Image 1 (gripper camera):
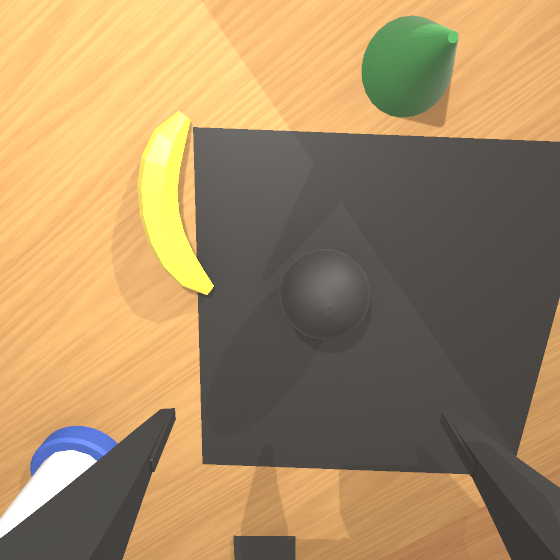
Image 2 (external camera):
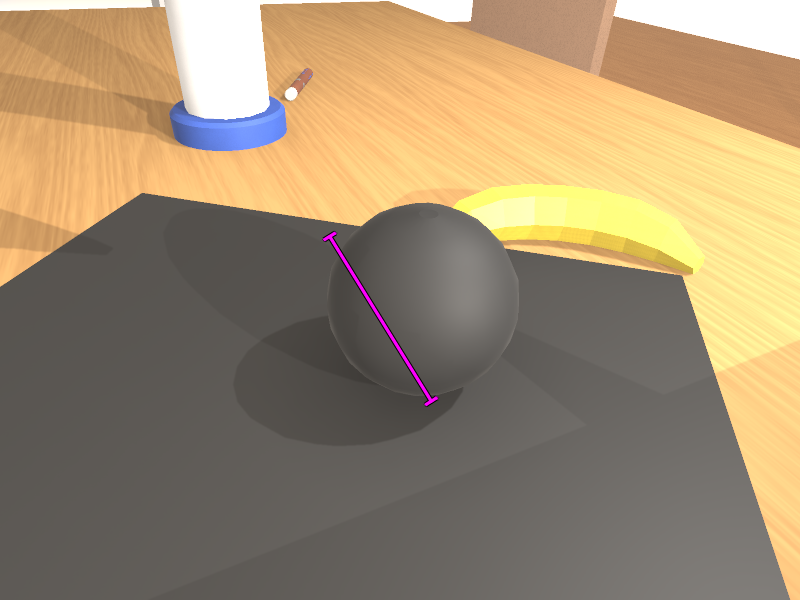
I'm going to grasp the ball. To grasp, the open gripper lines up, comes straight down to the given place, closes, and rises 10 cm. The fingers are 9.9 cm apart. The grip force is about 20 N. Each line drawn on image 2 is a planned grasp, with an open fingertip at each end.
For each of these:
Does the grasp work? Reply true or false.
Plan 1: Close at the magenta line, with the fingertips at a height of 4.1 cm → false
